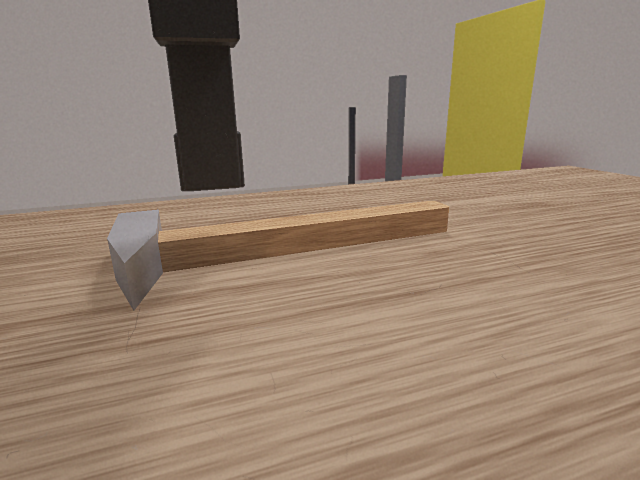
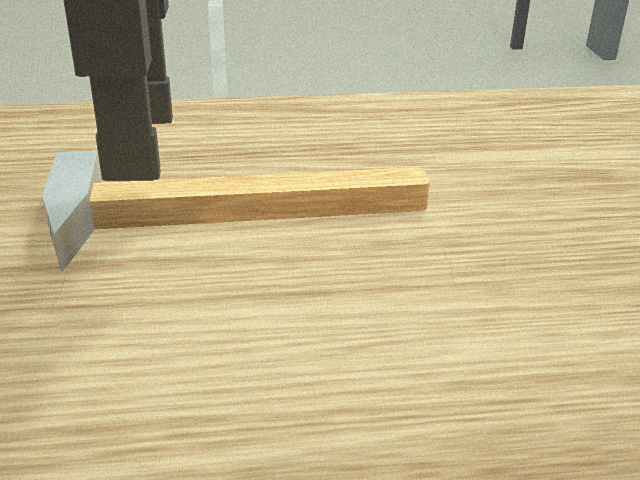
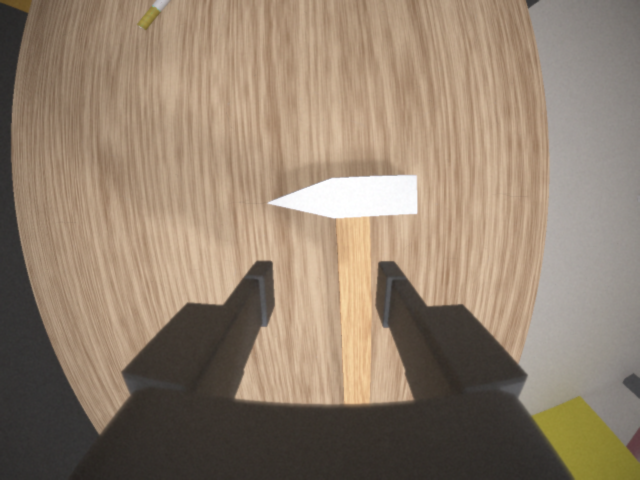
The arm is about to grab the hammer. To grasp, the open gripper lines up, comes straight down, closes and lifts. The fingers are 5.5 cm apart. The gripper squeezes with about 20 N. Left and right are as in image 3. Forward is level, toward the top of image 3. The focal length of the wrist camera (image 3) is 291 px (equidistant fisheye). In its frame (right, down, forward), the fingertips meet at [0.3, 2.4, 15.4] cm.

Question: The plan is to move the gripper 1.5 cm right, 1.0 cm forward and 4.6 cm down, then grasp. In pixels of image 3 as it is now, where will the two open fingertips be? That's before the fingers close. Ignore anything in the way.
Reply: [307, 245] and [388, 246]

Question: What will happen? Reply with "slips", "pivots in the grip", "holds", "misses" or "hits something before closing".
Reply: holds
